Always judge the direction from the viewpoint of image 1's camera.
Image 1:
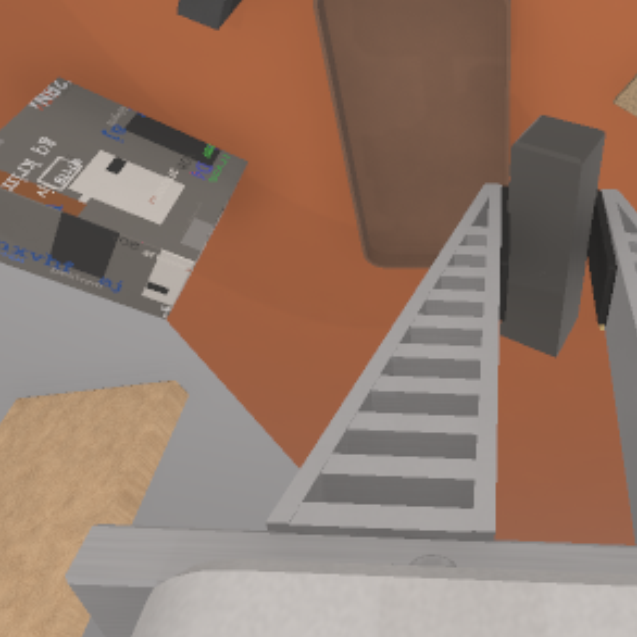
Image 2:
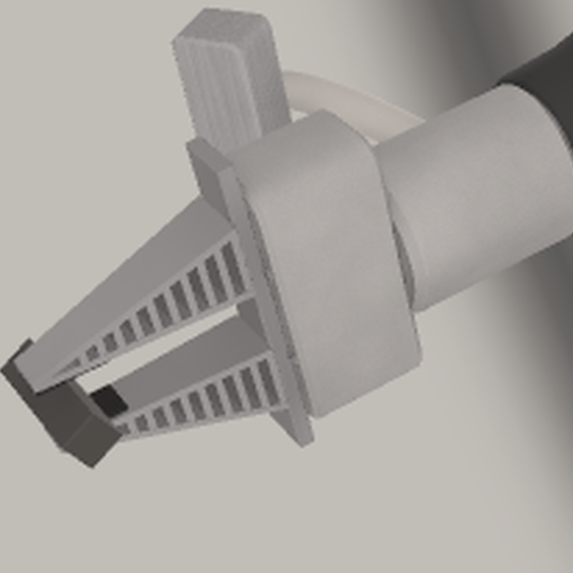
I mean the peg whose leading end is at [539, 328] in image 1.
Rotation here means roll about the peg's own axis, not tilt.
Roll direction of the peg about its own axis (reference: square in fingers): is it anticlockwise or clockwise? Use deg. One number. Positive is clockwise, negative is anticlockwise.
25
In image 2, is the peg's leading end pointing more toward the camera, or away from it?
toward
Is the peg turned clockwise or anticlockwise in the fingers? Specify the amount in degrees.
25° clockwise
